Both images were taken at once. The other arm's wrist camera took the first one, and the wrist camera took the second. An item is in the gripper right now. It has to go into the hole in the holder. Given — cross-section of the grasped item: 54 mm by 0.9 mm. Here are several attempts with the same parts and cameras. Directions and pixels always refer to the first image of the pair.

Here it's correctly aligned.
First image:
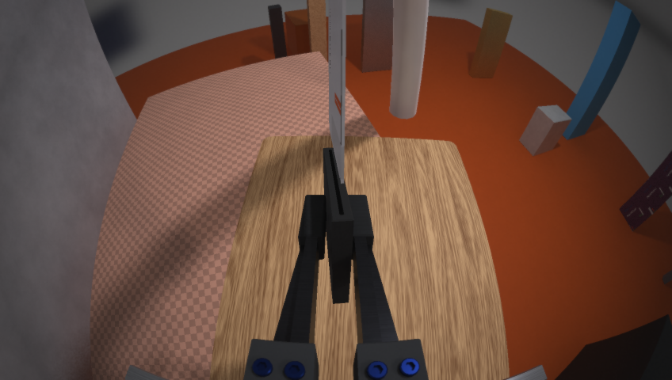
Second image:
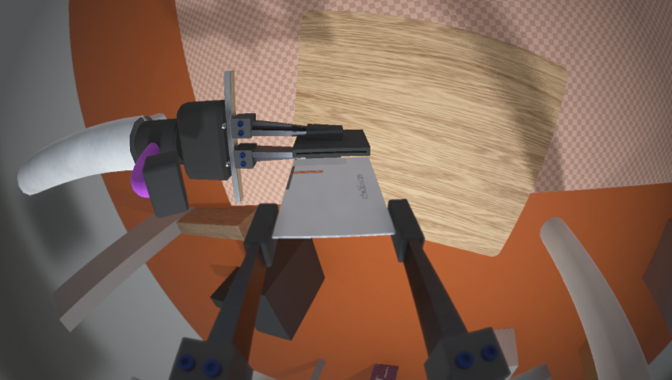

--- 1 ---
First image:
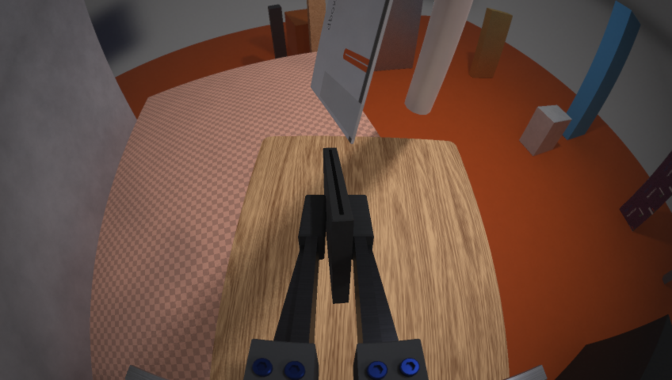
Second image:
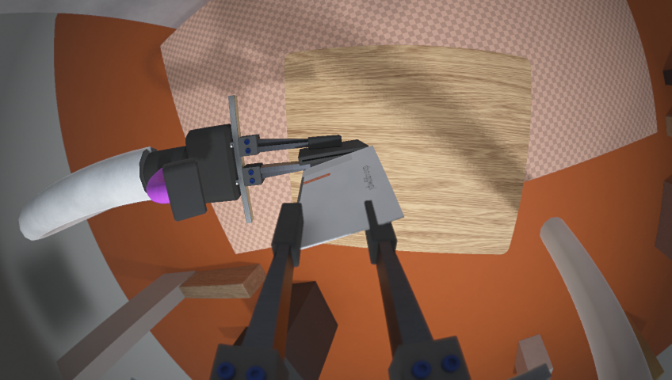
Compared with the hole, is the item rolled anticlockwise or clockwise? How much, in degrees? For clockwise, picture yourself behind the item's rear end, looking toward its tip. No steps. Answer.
12.9° anticlockwise
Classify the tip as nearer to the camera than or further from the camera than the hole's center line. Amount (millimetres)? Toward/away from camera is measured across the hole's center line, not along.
0.4 mm nearer
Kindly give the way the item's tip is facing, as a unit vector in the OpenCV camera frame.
[-0.21, 0.77, 0.60]

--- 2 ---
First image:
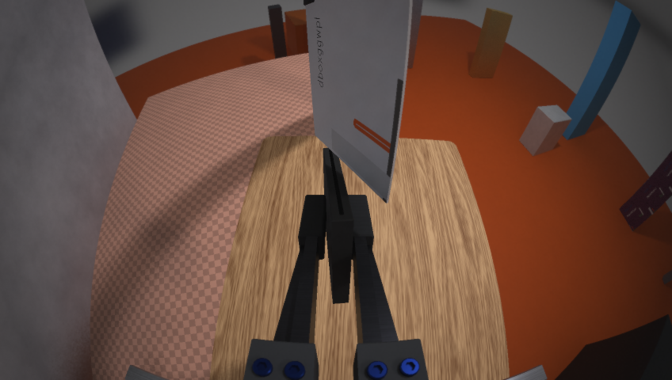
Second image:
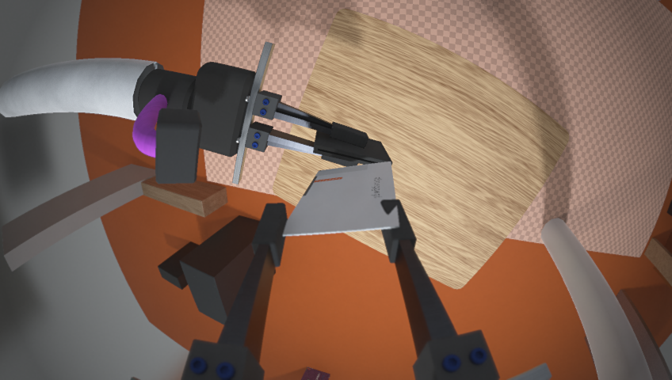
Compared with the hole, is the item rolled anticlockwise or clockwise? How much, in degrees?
25.9° anticlockwise
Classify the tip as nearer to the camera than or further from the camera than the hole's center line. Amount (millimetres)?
1.7 mm further
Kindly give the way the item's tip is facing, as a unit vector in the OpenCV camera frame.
[0.02, 0.72, 0.69]
